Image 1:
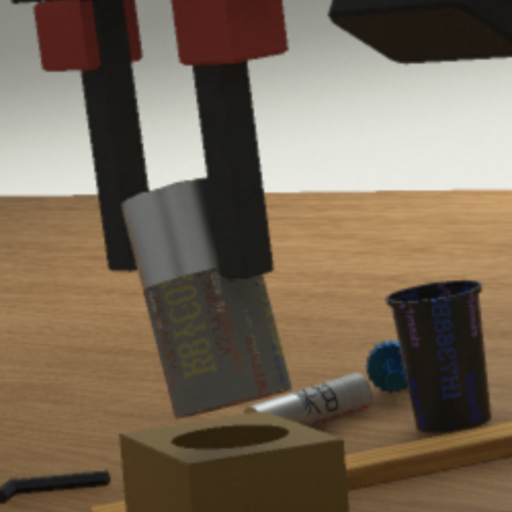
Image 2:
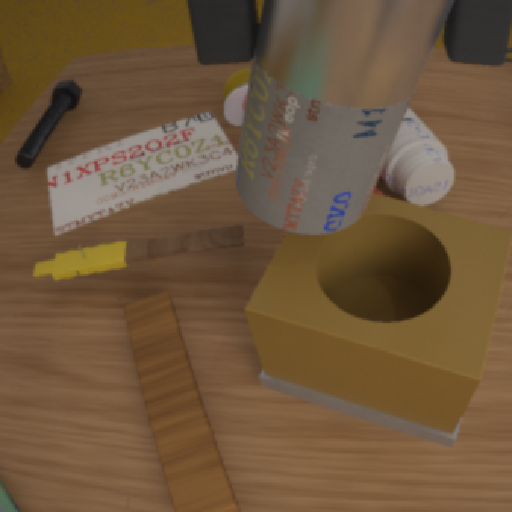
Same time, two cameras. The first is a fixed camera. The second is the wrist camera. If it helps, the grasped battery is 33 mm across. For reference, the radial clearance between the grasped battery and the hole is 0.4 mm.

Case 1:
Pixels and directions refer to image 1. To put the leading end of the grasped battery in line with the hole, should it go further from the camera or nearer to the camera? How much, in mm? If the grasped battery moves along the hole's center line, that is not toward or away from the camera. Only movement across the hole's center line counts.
24.4 mm further
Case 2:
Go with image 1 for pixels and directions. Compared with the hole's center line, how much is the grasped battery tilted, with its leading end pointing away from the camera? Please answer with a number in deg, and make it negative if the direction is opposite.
-11
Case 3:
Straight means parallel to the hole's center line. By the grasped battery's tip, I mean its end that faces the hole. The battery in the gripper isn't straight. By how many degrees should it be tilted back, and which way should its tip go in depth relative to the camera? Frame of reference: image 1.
11°, tip away from the camera
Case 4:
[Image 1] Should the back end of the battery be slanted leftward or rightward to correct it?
It should be slanted rightward.
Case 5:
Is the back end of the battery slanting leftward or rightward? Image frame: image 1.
It slants leftward.
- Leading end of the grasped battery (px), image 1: [234, 404]
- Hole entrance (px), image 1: [230, 436]
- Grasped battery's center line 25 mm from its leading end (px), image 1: [211, 316]
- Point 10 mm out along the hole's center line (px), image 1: [227, 402]
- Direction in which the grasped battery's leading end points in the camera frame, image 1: [0.25, 0.97, -0.06]
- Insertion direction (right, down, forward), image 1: [0.08, 0.99, 0.13]
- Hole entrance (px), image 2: [383, 264]
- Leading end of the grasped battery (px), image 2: [302, 184]
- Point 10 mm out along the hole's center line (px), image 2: [385, 237]
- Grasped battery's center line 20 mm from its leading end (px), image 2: [320, 121]
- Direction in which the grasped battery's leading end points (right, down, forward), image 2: [-0.24, 0.47, 0.85]
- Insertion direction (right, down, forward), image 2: [0.01, 0.48, 0.88]
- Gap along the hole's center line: 13.5 mm
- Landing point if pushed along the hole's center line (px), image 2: [305, 221]
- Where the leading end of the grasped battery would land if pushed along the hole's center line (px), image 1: [238, 453]
